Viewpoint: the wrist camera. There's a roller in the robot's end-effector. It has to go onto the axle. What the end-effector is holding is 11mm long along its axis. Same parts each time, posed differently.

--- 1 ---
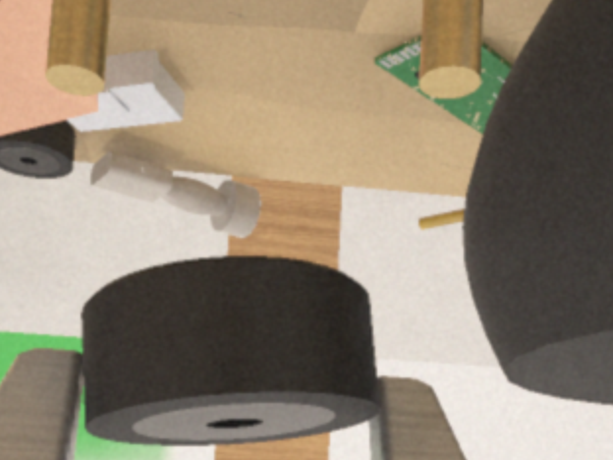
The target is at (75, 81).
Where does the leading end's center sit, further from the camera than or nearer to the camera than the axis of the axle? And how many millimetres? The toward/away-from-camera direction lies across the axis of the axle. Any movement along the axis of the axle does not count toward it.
Further, 5.3 mm
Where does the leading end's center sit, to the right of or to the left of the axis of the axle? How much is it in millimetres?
Right, 15.1 mm
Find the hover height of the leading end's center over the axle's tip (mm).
17.2 mm

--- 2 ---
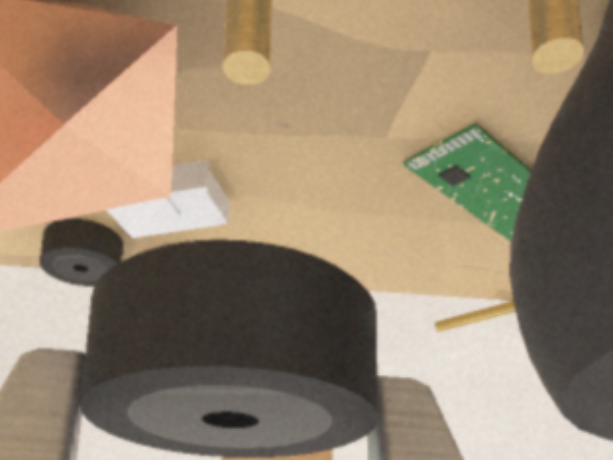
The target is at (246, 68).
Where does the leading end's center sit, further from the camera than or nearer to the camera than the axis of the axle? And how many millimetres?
0.0 mm
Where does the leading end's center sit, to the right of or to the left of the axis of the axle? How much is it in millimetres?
0.0 mm
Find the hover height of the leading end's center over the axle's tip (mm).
27.9 mm

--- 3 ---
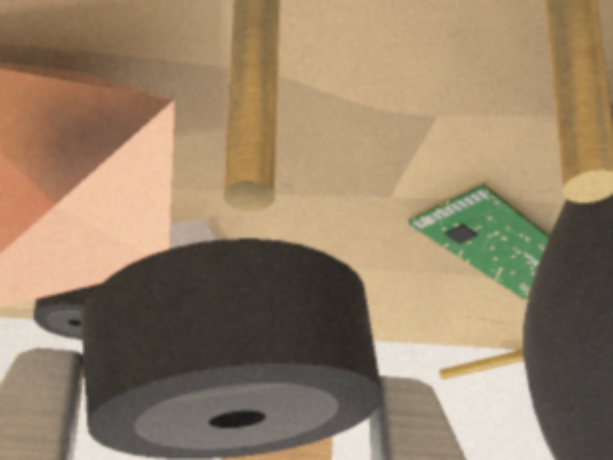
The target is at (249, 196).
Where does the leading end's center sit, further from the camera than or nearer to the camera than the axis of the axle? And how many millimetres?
Further, 2.9 mm
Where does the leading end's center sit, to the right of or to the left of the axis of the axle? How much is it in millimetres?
Left, 1.9 mm
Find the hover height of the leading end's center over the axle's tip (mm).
10.6 mm

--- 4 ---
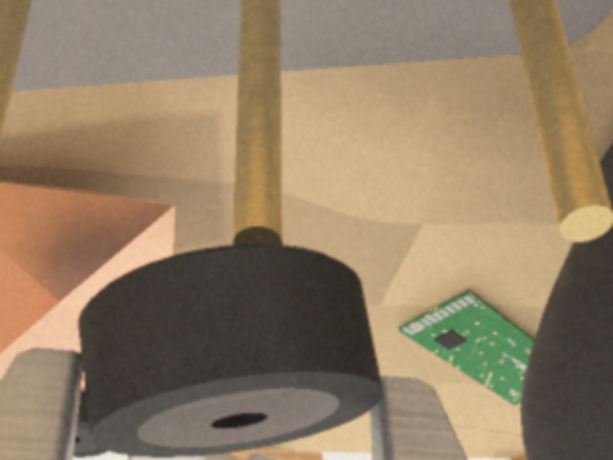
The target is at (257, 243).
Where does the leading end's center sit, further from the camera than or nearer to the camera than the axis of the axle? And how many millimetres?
Further, 0.2 mm
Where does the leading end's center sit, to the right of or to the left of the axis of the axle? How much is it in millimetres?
Left, 3.4 mm
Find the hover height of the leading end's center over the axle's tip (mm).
7.9 mm

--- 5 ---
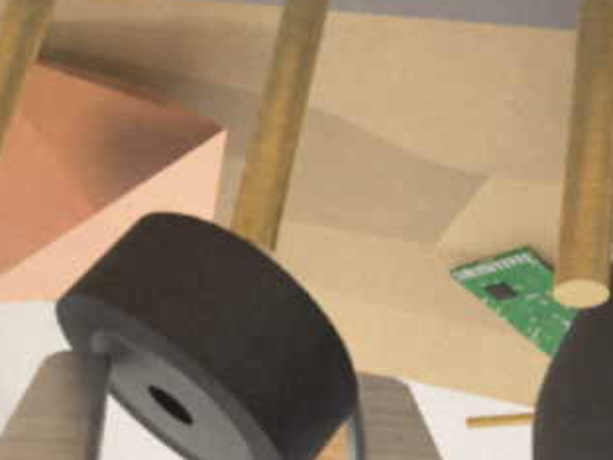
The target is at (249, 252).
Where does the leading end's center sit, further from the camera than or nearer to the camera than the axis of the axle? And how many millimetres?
Nearer, 0.9 mm
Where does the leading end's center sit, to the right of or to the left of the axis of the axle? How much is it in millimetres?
Right, 1.2 mm
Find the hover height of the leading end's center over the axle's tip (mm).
7.7 mm
